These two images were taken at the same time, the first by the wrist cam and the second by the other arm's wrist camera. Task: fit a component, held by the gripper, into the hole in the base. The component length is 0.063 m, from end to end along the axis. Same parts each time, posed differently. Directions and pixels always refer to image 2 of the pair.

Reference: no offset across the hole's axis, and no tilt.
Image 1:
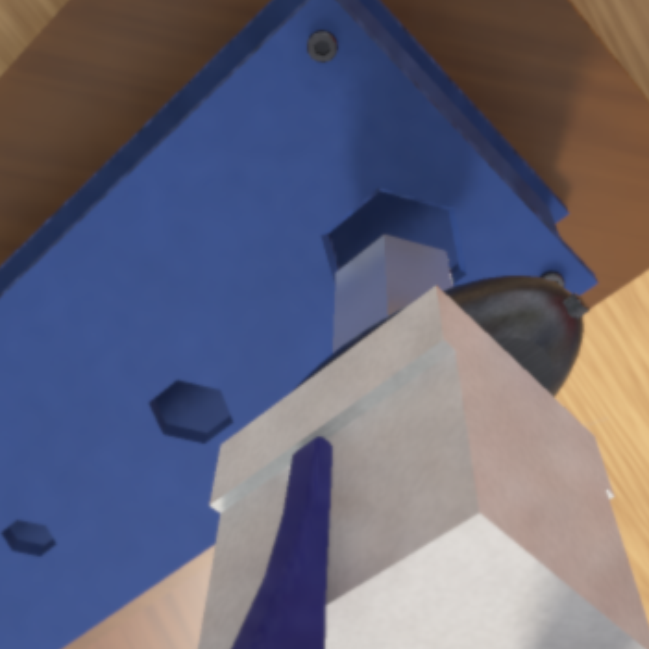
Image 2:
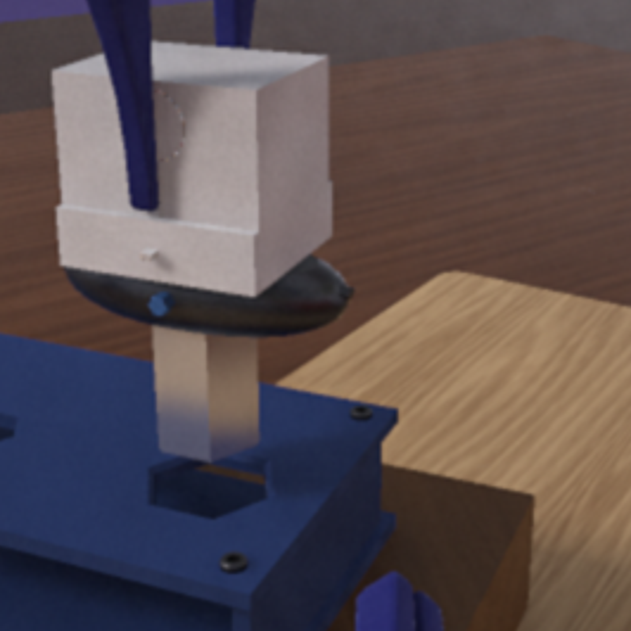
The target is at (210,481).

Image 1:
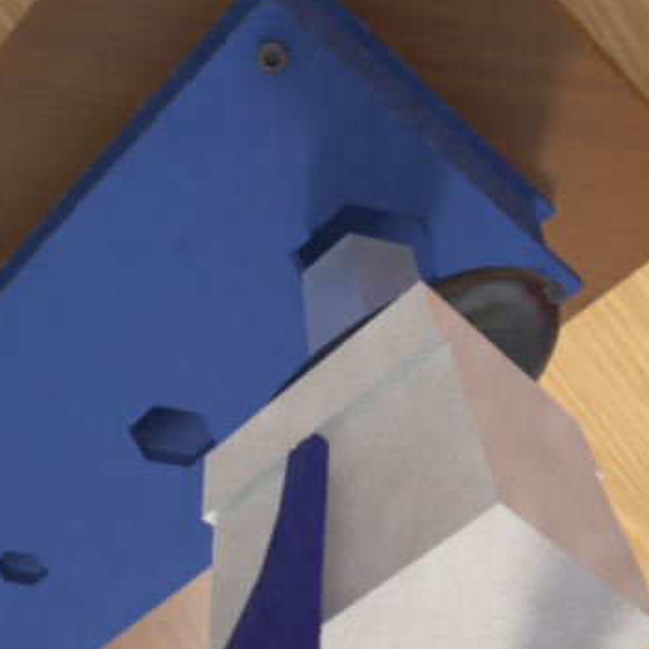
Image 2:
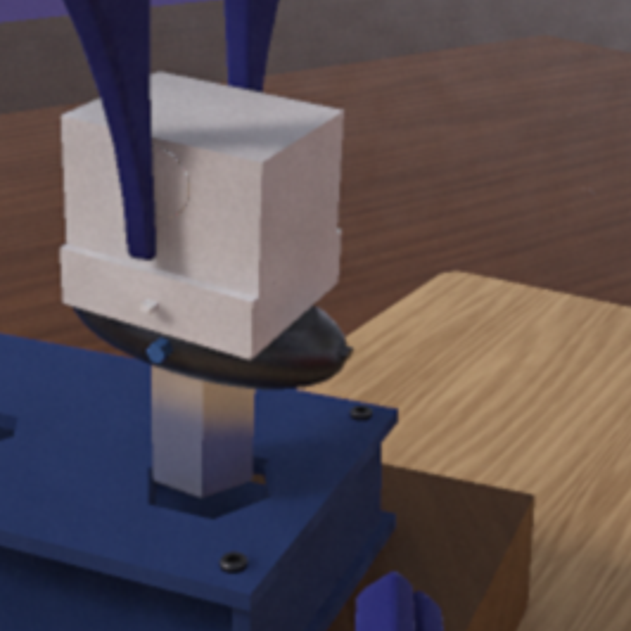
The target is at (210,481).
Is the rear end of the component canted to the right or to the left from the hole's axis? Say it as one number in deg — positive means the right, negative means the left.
2
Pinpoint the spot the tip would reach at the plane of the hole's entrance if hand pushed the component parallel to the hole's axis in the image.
(204,479)

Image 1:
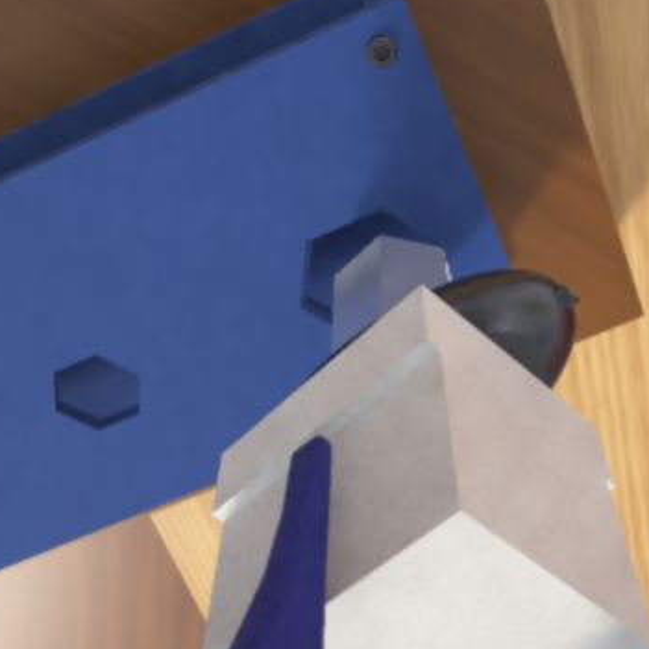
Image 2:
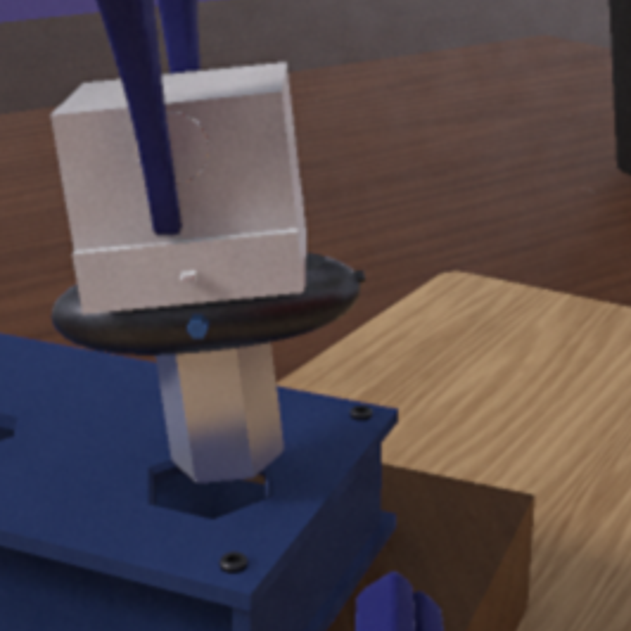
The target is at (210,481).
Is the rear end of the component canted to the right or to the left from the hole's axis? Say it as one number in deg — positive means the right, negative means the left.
-5
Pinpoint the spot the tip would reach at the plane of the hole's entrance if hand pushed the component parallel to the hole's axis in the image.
(229,485)

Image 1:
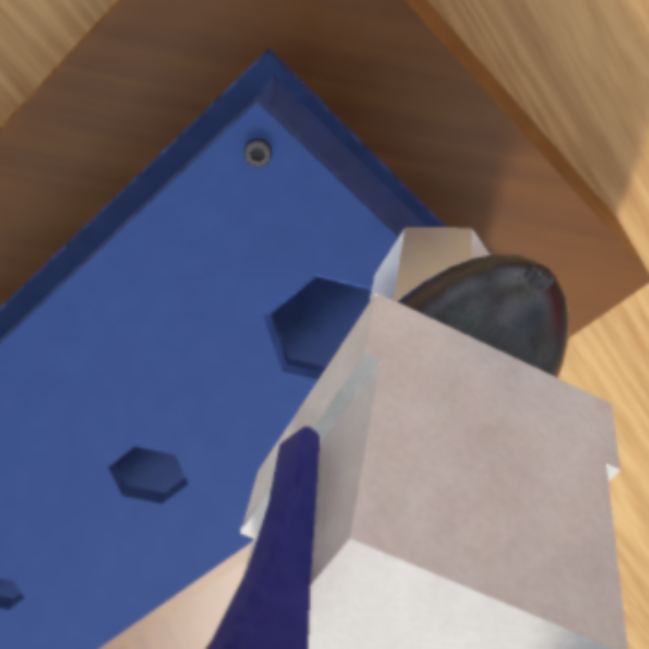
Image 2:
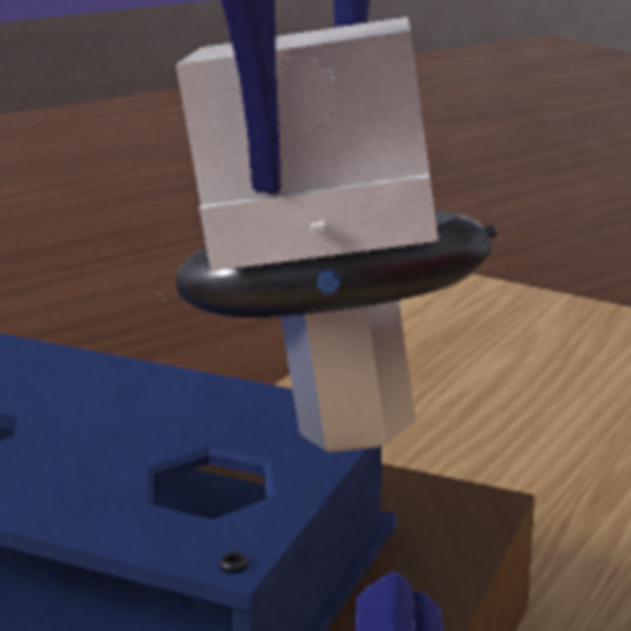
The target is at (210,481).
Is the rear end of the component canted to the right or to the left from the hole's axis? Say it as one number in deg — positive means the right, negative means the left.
-8
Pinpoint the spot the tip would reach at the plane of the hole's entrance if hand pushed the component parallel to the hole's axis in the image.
(357,501)

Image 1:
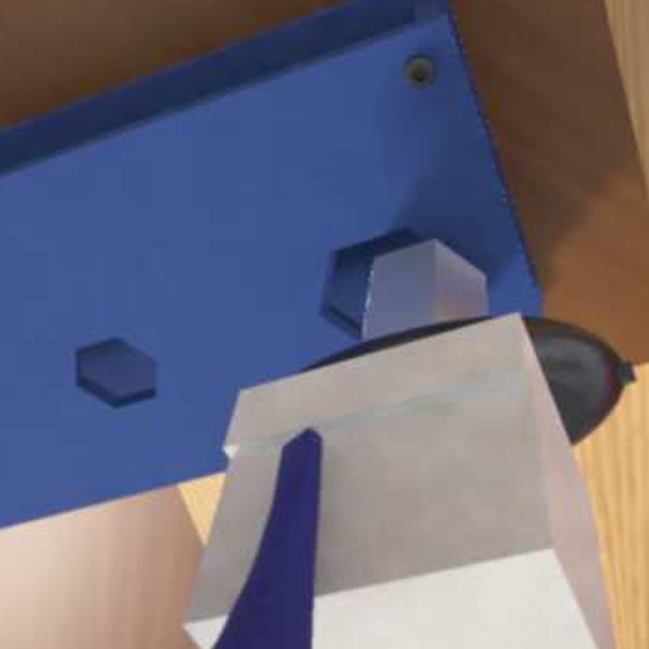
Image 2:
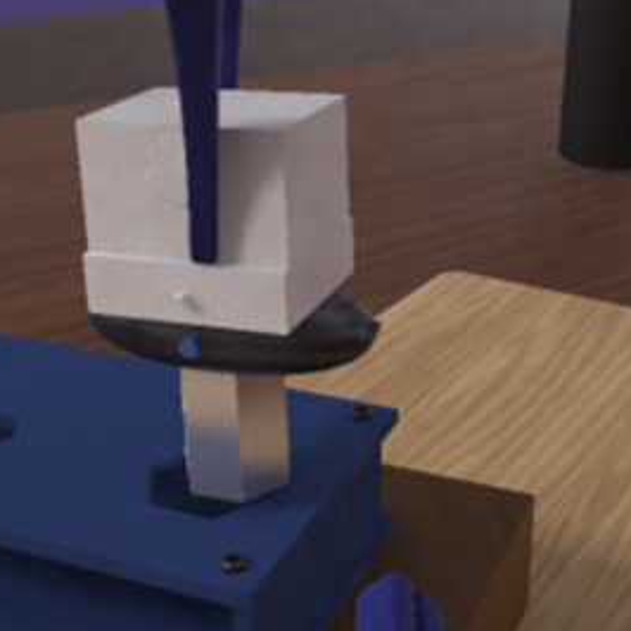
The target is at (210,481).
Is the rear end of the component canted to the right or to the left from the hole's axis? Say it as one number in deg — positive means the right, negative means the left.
-2
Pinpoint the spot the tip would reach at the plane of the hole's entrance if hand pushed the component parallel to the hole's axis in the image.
(238,486)

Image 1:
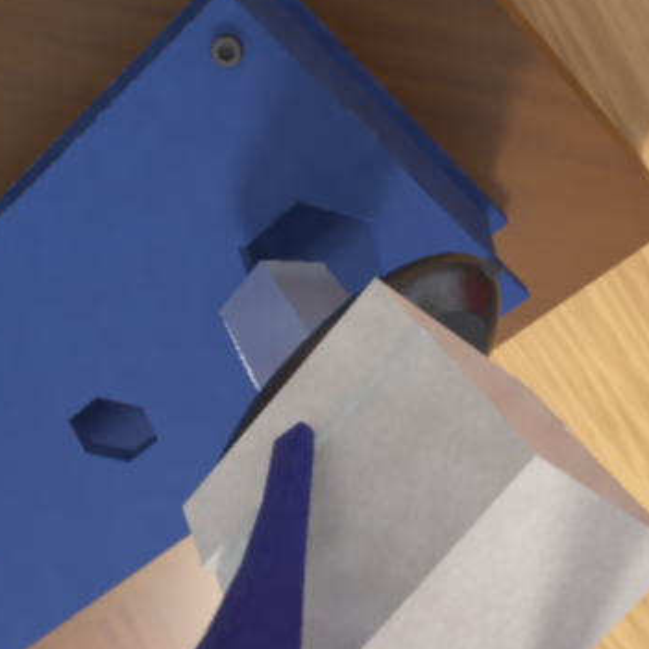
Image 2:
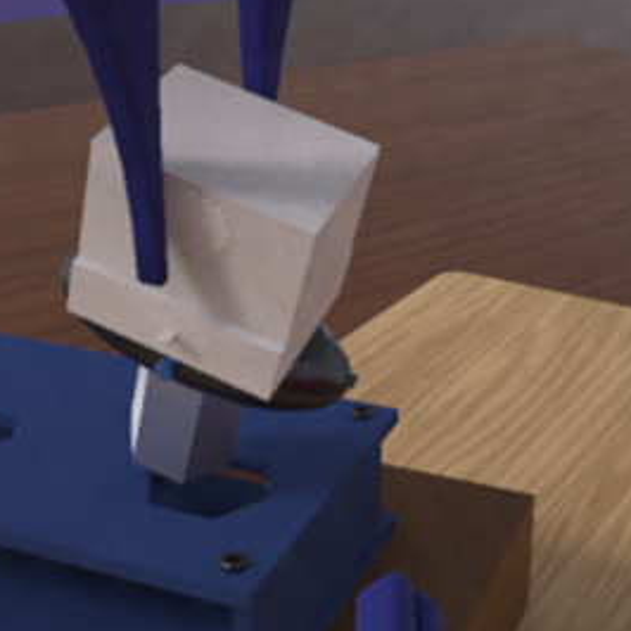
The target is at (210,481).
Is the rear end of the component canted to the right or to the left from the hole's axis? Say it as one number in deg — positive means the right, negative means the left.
10
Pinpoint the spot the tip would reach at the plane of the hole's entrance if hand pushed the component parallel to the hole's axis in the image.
(180,471)
